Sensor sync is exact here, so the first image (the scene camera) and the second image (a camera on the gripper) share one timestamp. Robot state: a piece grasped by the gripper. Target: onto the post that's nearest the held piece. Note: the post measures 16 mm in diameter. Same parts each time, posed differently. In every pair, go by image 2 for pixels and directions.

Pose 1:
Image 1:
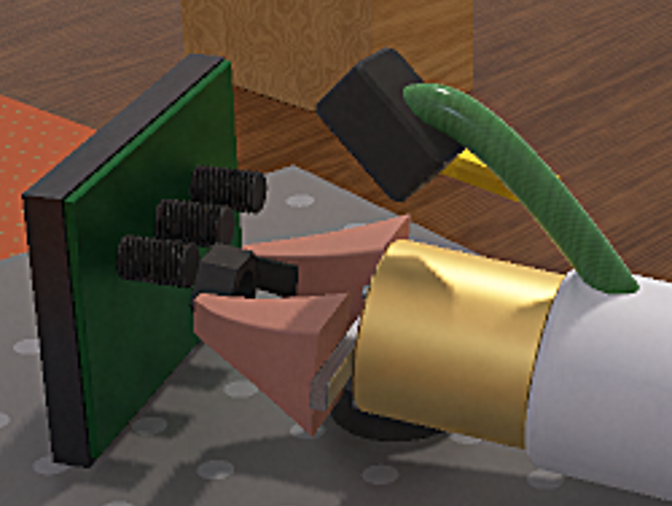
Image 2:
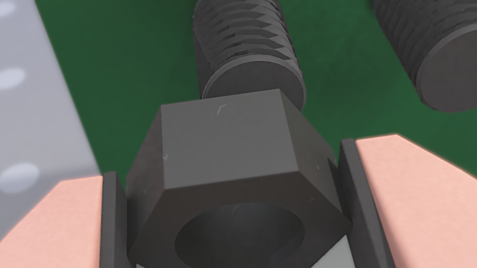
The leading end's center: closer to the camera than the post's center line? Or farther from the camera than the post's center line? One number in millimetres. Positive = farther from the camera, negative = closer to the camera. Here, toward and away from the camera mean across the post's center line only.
3.7

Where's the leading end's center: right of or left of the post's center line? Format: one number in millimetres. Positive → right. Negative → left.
-5.1

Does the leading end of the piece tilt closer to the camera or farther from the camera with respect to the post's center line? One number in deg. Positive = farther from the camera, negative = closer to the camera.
-6

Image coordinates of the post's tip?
(254, 103)

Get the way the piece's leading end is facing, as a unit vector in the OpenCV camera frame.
[-0.11, -0.79, 0.61]

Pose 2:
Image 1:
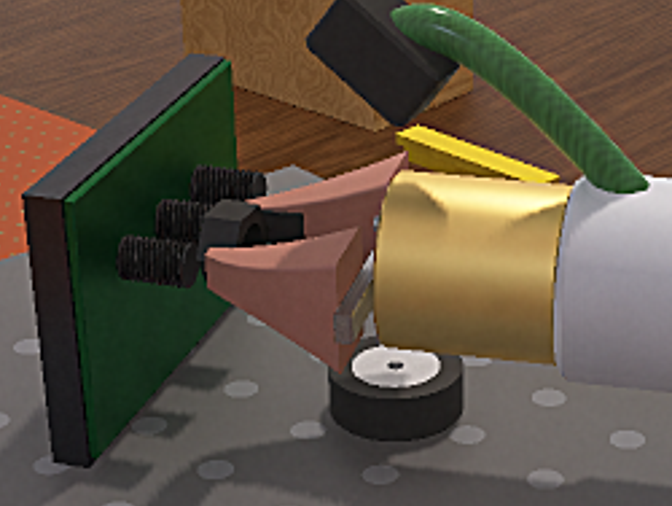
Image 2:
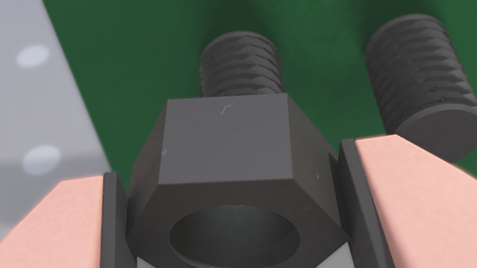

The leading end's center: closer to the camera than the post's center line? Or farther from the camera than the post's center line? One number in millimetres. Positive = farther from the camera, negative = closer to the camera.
-10.9

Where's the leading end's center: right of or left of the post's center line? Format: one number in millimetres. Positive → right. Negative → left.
-1.8

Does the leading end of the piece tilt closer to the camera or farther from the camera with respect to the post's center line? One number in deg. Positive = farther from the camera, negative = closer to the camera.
0

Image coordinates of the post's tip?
(247, 157)

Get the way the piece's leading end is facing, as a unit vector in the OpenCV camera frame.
[0.01, -0.80, 0.60]

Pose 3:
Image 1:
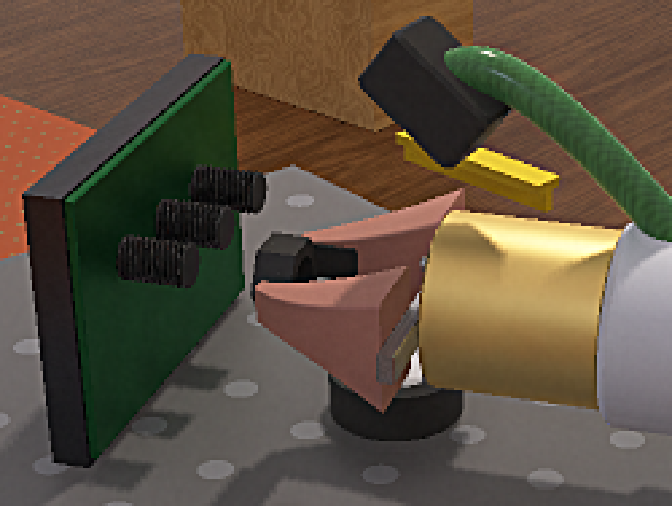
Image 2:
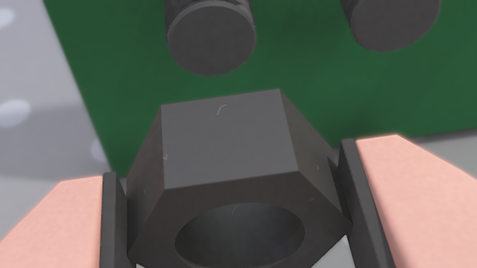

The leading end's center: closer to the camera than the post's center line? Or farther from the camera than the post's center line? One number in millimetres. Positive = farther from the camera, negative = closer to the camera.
0.0

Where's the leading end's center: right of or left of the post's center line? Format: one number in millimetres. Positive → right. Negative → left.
0.0

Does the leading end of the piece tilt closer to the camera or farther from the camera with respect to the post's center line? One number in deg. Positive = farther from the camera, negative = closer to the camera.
0

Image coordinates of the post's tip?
(212, 42)

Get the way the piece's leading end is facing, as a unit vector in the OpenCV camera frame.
[-0.11, -0.79, 0.61]
